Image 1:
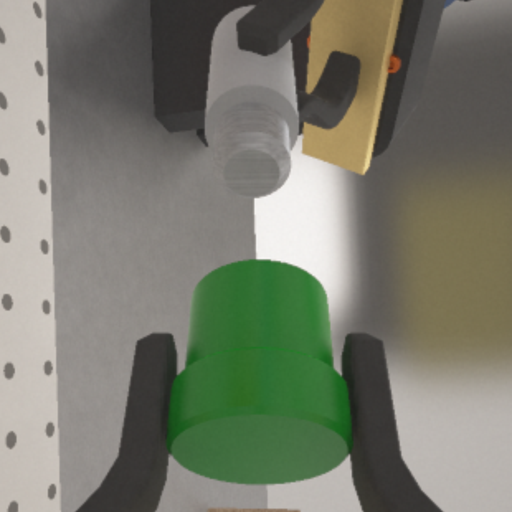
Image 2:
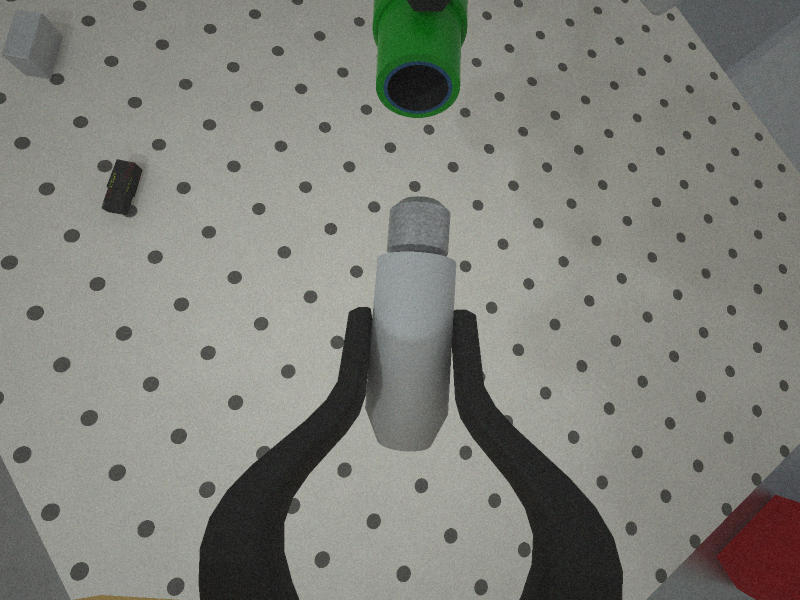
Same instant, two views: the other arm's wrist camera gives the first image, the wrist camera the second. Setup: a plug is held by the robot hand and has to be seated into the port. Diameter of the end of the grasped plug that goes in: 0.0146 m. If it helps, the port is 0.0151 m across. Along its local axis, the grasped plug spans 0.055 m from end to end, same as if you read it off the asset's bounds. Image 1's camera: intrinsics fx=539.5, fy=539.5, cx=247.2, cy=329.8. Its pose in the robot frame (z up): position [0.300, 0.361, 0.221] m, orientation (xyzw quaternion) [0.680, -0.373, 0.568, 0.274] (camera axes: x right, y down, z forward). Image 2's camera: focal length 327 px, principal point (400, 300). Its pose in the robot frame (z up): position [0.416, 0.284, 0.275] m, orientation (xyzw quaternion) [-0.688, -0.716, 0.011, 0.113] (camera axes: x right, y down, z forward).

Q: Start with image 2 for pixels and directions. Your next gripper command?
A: Tilt the plug's back end 2.2 degrees to the right, pivoting on its leading end. Shift the plug 1.6 mm to the left and 1.4 mm toward the viewer. Then push it straight in.
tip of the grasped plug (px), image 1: (251, 174)
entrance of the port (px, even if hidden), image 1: (259, 305)
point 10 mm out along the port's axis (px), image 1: (259, 257)
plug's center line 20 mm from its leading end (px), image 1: (251, 114)
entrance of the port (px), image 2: (417, 89)
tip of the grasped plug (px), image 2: (420, 205)
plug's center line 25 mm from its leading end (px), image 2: (413, 307)
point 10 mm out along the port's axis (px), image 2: (416, 127)
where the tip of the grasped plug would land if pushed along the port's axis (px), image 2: (423, 94)
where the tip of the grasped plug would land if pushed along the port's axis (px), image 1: (250, 299)
